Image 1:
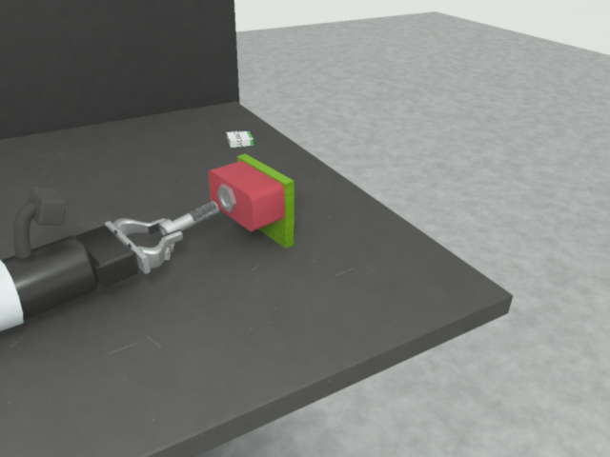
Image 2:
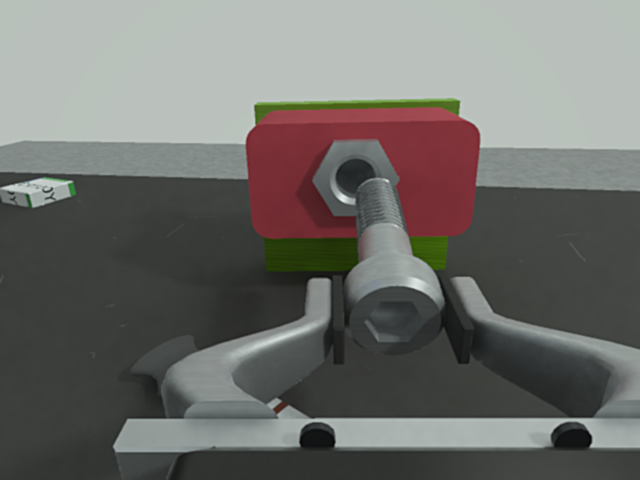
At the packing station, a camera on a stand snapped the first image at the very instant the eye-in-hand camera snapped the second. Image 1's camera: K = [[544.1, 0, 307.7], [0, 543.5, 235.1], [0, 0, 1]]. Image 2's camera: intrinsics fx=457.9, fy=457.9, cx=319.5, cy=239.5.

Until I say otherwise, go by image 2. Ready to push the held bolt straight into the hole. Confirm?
No. Swing the held bolt's back end 4° to the right and 8° nearer to the camera, pivoting on its leading end. Move the held bolt 6 mm to the left and 4 mm nearer to the camera. Then guide it straight in.
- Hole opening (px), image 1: (224, 198)
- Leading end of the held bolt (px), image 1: (215, 206)
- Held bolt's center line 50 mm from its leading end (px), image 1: (178, 225)
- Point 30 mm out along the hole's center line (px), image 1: (202, 206)
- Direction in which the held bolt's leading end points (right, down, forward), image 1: [0.77, -0.45, 0.45]
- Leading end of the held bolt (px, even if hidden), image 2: (376, 197)
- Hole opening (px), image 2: (355, 180)
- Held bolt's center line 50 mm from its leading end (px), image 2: (388, 277)
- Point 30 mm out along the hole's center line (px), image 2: (360, 203)
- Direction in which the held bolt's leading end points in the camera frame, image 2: [0.04, -0.52, 0.86]
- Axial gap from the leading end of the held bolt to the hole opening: 17 mm
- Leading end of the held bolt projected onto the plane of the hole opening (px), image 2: (372, 184)
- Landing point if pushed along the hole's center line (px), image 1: (227, 202)
